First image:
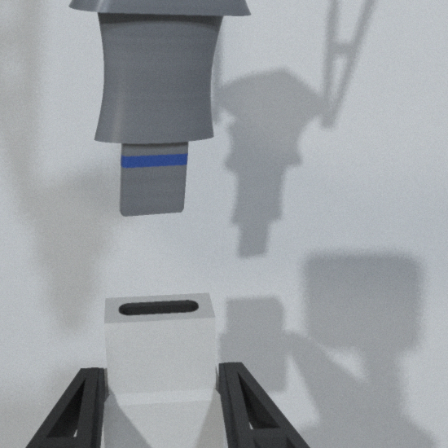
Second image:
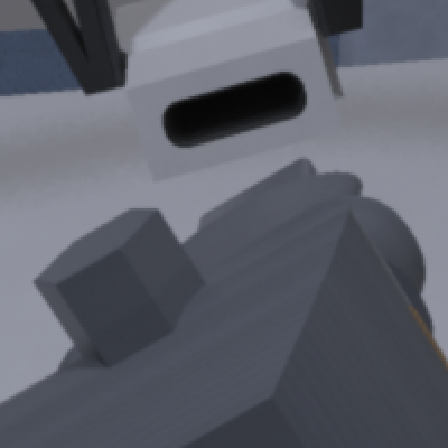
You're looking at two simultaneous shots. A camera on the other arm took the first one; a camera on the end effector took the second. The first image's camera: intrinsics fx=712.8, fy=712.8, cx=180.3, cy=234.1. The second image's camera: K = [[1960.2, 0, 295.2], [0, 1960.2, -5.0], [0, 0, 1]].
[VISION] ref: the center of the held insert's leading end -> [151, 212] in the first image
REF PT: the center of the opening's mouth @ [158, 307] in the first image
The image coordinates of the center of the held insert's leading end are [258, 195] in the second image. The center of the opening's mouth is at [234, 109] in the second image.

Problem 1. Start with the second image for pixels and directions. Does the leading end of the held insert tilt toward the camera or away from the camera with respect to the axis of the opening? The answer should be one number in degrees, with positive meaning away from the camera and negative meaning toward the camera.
1.5
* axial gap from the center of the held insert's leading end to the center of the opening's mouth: 19.5 mm
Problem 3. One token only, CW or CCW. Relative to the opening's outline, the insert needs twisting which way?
CW
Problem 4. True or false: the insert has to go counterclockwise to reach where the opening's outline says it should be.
False.
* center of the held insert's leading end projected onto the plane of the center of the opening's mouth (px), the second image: [249, 143]
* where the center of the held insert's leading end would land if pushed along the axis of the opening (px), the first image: [154, 298]
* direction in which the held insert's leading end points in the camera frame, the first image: [-0.06, 0.92, 0.39]
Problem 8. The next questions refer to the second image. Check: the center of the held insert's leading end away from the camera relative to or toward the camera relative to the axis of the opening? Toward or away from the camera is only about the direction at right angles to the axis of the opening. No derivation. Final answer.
away
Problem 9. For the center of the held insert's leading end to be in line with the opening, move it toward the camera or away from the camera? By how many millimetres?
toward, 4.2 mm
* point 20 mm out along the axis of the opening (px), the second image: [241, 160]
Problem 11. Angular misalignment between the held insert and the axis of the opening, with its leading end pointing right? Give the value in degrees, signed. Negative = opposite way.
4.9
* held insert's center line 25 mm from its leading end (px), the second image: [246, 275]
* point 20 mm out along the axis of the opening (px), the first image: [155, 217]
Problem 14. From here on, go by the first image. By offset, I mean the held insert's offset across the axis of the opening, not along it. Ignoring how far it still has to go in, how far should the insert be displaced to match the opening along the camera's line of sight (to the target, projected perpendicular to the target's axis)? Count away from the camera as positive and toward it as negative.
-4.3 mm
